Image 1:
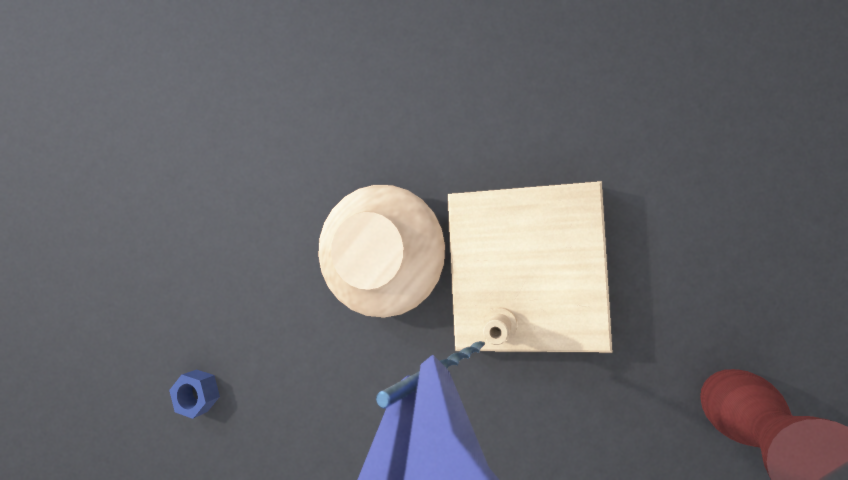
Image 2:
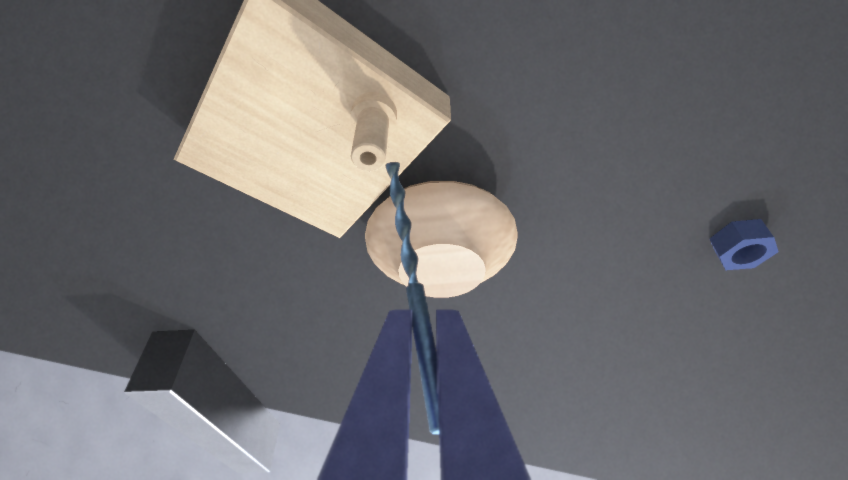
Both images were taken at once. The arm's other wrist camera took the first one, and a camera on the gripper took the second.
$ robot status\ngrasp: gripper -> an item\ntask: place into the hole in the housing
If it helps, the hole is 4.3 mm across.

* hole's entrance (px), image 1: (495, 332)
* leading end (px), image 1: (481, 345)
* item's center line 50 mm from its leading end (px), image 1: (411, 384)
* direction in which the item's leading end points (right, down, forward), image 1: [0.46, 0.02, 0.89]
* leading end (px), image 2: (392, 164)
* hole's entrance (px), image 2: (368, 158)
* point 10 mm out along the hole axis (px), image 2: (364, 184)
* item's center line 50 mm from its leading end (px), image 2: (427, 357)
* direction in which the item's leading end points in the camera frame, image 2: [-0.17, -0.81, 0.56]
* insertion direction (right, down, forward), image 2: [0.00, -0.74, 0.67]
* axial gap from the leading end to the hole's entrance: 0.24 cm
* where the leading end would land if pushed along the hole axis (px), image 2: (393, 158)
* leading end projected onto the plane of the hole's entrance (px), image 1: (482, 343)

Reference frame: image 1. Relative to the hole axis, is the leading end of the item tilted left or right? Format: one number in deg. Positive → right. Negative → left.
13

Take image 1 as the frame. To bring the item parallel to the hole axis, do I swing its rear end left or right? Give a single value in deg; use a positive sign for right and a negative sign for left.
13

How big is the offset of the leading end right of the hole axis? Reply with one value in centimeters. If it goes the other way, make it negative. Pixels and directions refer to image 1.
-0.48

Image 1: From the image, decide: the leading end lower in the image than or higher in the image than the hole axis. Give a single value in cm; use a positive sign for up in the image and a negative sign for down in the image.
-0.41

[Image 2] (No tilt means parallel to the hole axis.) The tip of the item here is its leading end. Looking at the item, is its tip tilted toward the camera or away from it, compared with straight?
toward

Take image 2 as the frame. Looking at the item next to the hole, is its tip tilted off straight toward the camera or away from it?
Its tip is tilted off toward the camera.
